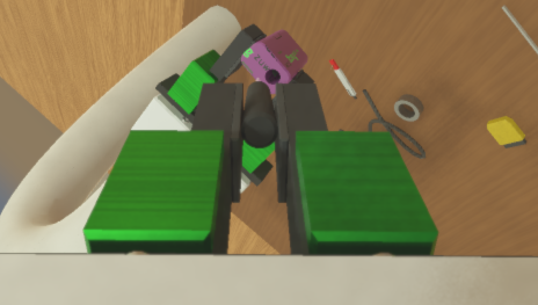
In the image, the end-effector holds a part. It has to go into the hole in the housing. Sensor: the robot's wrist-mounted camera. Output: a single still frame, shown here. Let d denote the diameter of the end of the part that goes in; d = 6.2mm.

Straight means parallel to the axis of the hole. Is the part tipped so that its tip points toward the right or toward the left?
Its tip points toward the left.
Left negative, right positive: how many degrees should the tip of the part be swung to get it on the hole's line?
15.1°
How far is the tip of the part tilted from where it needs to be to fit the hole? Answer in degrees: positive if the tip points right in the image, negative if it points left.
-15.1°
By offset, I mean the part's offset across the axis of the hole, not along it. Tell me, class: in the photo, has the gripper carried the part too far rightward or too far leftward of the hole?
It has carried it too far leftward.
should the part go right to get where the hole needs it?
yes
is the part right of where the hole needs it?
no
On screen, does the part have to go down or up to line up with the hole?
Down
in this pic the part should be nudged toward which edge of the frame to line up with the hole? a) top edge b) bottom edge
b
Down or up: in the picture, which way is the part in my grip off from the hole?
up
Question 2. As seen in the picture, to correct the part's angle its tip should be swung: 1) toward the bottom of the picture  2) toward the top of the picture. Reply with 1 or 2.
2
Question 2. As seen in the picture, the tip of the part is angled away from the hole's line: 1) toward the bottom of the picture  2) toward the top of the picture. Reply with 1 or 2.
1
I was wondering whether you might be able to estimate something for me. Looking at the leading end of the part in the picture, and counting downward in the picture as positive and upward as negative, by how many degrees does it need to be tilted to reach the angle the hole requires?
-6.9°
